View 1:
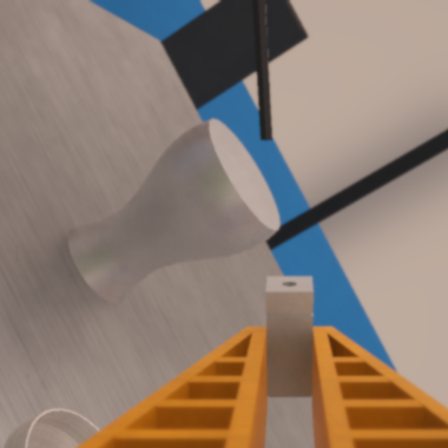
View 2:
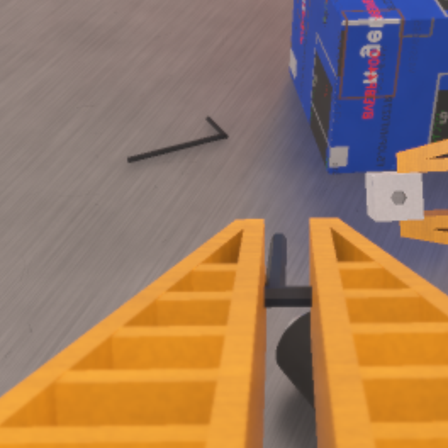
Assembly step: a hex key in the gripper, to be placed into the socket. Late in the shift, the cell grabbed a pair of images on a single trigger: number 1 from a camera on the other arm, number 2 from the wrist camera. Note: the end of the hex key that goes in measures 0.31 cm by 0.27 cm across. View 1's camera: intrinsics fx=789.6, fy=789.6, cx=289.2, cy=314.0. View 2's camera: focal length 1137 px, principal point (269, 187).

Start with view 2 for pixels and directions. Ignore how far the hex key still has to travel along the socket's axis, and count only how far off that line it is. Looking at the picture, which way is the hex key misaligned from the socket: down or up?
Down
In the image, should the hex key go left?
No
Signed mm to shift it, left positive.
-25.0 mm
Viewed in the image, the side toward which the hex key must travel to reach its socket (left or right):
Right
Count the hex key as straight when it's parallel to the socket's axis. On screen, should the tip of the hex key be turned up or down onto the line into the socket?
down
